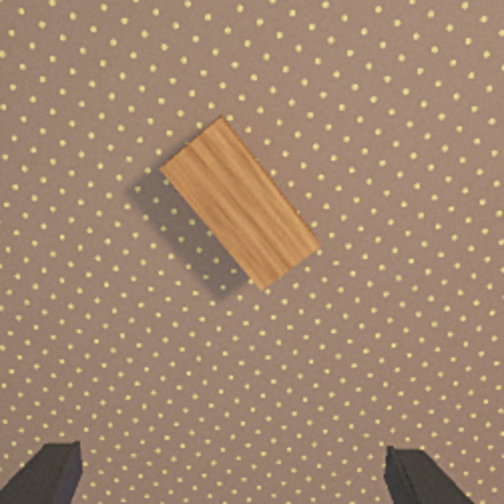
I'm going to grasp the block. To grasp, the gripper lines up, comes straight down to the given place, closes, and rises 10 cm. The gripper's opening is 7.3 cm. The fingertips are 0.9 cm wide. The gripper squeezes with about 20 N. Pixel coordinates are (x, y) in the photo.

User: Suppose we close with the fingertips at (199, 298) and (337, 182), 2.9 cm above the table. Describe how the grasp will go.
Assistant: The fingers miss it, and close on air.
